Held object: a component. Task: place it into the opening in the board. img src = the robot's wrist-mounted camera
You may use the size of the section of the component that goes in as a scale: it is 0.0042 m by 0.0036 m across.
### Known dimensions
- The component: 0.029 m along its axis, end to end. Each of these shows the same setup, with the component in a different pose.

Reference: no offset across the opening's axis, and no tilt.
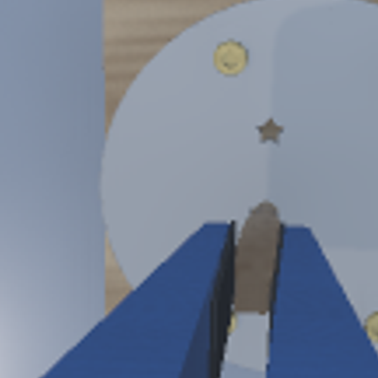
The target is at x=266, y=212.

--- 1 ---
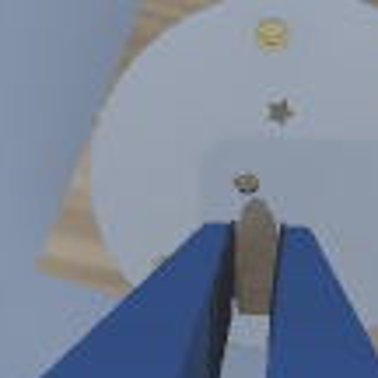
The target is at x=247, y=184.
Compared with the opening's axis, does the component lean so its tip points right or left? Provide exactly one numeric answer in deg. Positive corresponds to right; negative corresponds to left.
0

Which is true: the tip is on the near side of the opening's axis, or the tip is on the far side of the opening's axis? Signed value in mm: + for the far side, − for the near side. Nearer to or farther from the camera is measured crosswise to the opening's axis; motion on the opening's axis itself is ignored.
0.7

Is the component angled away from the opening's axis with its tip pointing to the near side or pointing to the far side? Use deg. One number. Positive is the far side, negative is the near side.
-1

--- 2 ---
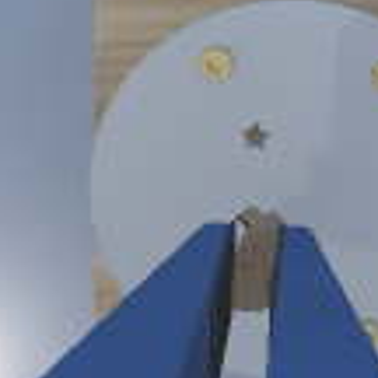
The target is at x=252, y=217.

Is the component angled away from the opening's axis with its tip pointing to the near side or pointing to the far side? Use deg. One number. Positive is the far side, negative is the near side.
4

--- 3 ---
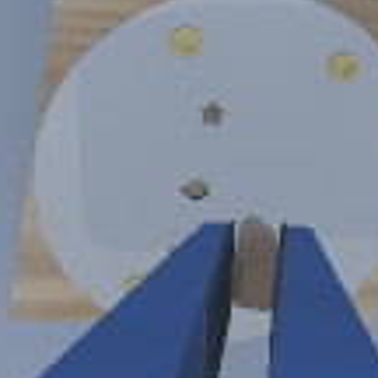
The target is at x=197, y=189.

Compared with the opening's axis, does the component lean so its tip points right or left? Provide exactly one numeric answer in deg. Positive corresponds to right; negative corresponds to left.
5

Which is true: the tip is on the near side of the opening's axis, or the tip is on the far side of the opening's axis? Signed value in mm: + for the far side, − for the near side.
3.5

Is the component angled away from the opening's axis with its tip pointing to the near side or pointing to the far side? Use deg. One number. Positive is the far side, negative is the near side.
10

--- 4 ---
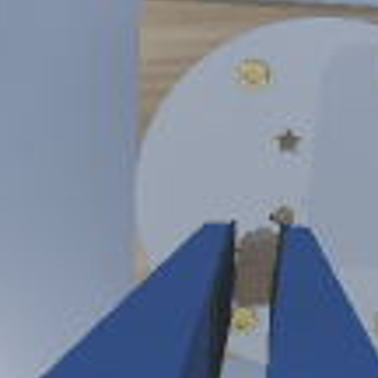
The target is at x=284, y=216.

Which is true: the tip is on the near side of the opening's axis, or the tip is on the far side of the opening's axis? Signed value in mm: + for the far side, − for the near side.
-1.4

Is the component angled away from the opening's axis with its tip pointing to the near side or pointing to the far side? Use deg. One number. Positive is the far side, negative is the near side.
7

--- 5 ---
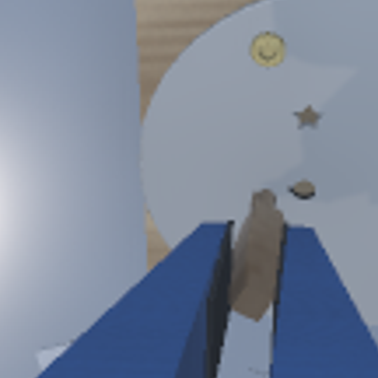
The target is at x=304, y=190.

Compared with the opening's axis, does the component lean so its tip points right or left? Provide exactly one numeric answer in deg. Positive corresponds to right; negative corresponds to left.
0

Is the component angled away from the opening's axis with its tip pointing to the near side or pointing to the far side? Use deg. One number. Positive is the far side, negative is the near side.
5

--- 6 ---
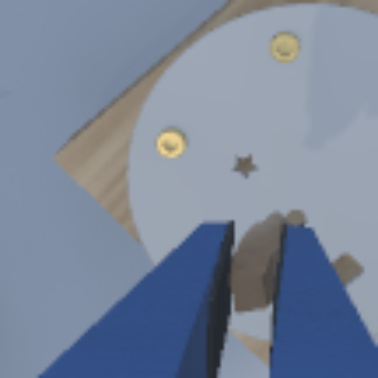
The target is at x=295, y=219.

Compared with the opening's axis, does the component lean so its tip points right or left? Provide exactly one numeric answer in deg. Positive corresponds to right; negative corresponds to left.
5

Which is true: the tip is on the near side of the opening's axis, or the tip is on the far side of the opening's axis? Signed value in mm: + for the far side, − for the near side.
-7.5

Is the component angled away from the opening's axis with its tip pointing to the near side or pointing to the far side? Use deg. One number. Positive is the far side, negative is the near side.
4

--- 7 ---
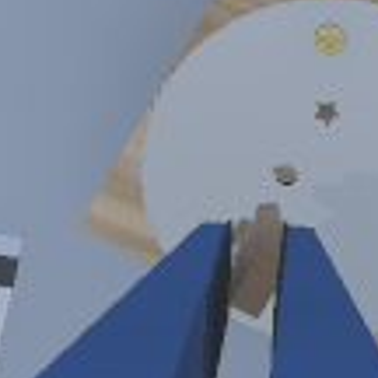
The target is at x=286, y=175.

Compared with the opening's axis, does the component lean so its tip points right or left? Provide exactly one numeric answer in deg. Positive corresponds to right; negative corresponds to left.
1

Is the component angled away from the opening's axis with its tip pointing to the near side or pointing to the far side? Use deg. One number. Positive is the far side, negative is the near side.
-1
